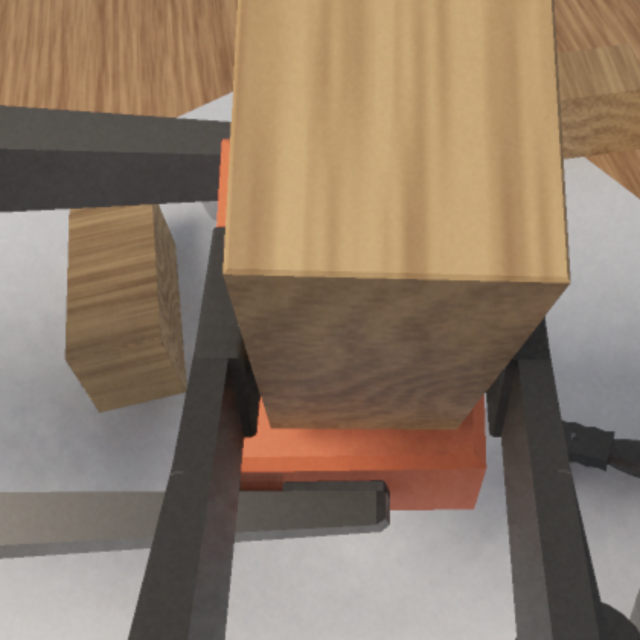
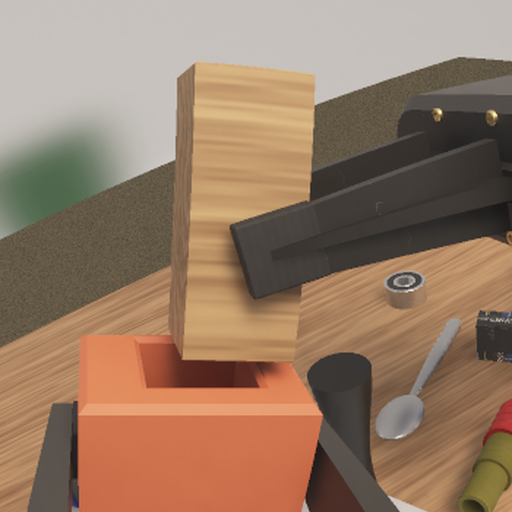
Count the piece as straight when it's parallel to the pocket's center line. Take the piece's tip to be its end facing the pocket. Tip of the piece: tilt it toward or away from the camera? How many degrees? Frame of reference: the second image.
Away, 7.0°

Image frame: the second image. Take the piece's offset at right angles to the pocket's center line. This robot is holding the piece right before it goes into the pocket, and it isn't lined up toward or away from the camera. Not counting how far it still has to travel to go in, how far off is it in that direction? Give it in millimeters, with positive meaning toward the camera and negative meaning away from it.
-2.5 mm

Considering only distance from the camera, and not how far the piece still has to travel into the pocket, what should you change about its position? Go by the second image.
Move it closer to the camera

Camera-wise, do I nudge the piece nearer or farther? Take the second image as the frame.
nearer

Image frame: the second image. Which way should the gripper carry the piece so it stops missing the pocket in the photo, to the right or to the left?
It should carry it to the left.

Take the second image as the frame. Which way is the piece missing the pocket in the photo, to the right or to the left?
It's missing it to the right.
